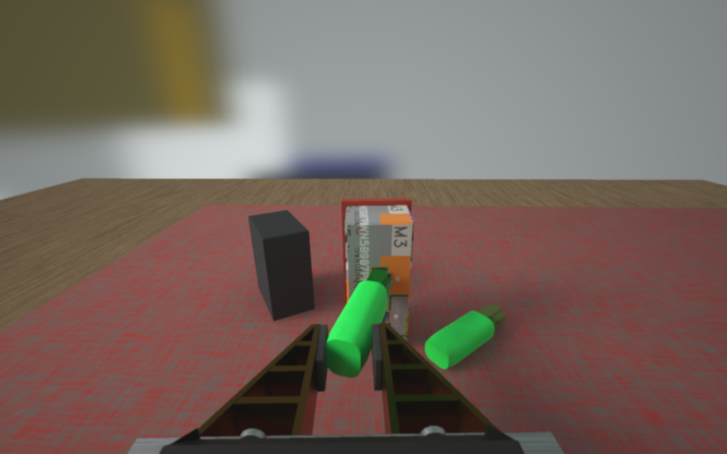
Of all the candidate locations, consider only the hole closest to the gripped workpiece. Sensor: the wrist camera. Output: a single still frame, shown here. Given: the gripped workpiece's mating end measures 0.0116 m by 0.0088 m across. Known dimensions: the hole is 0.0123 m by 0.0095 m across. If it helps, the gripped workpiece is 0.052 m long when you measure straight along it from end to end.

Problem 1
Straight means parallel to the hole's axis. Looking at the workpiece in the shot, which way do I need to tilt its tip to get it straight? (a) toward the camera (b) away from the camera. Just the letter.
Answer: a

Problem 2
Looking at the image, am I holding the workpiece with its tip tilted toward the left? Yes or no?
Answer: No

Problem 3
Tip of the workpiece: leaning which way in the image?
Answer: Right
